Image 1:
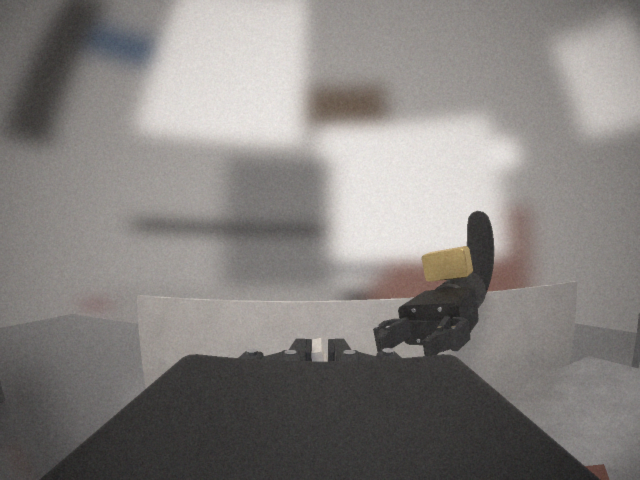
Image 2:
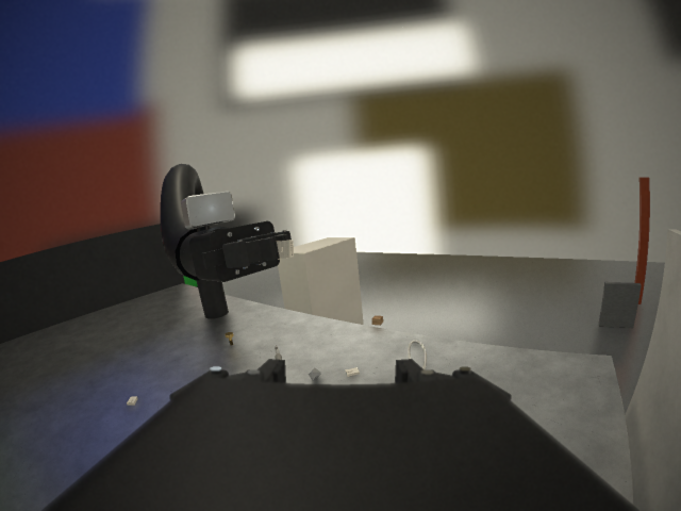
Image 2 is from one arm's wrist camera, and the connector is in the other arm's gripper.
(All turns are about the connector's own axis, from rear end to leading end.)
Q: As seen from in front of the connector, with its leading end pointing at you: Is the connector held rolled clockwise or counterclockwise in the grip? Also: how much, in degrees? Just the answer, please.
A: Clockwise, 12 degrees
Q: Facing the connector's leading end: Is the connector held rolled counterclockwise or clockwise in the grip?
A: Clockwise
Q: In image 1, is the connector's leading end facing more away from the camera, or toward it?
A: Away
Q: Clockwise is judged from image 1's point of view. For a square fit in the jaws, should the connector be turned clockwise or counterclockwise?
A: Clockwise
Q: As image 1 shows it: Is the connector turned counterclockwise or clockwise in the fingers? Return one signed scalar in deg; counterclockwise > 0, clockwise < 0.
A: +12
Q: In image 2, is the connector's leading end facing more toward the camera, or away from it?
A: Toward
